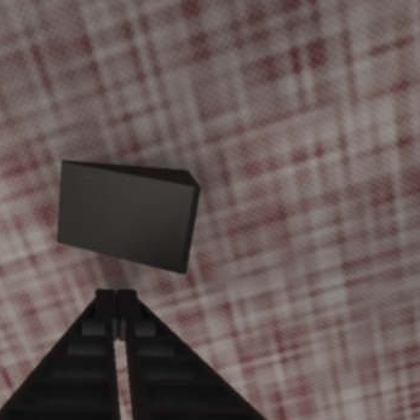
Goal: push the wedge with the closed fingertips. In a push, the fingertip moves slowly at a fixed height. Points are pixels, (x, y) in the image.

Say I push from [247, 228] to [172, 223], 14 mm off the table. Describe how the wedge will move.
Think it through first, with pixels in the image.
In the image, it goes mostly left.
The center of mass is at [138, 213]. Projected to the push's height, it's at [139, 220].
The push's line passes through the center of mass.
Pushing left, through the center of mass, slides it with almost no turn.
Answer: It slides along with almost no turn.
